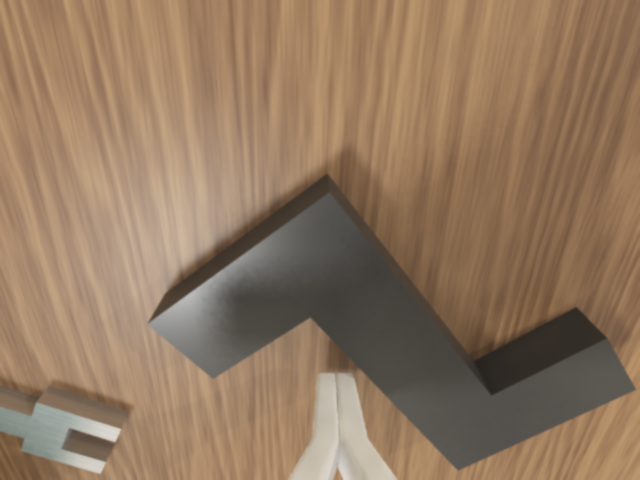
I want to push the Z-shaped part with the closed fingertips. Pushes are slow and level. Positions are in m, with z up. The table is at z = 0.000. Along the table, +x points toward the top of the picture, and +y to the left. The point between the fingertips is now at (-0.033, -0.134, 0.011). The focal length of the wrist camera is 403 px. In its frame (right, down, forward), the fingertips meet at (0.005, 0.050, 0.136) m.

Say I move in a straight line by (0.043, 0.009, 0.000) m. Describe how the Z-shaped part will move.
It slides, and turns clockwise by about 15° (seen from above).
